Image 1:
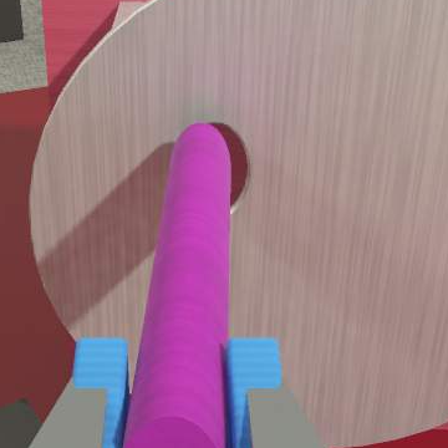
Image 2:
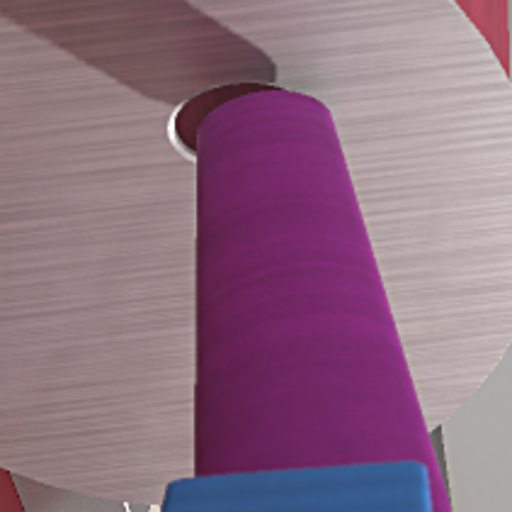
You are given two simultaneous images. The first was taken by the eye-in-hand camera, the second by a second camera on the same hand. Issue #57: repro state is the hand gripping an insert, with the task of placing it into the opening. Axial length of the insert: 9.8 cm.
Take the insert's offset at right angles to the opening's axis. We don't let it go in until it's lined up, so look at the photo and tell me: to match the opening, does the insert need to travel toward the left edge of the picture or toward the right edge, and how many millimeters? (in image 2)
Toward the left edge, 3.4 mm

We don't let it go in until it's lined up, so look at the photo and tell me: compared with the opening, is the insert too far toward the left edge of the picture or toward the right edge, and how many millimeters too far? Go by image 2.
Toward the right edge, 3.4 mm

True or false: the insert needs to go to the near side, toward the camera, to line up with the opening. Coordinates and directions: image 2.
False

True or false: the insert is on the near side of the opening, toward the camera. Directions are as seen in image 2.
True

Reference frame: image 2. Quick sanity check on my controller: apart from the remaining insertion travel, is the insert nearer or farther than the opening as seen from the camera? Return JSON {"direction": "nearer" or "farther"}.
{"direction": "nearer"}

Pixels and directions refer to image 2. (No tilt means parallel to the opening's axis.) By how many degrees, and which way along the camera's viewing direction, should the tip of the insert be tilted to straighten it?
2° toward the camera

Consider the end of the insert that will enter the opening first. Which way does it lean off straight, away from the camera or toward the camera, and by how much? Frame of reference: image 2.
Away from the camera, 2°

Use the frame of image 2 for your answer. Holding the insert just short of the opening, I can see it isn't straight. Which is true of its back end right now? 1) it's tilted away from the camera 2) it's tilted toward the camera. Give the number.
2

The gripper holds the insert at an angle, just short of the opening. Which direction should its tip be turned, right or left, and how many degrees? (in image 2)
Right, 7 degrees
